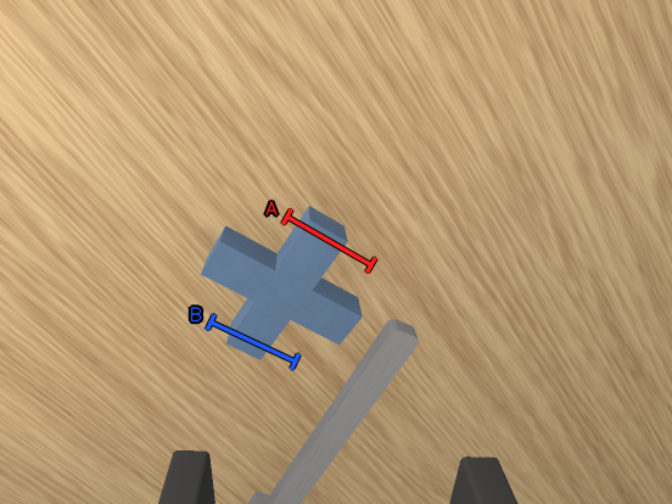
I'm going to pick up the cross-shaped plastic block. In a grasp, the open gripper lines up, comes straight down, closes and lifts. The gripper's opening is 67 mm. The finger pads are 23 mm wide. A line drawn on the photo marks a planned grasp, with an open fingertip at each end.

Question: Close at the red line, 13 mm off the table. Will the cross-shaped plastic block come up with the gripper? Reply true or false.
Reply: true
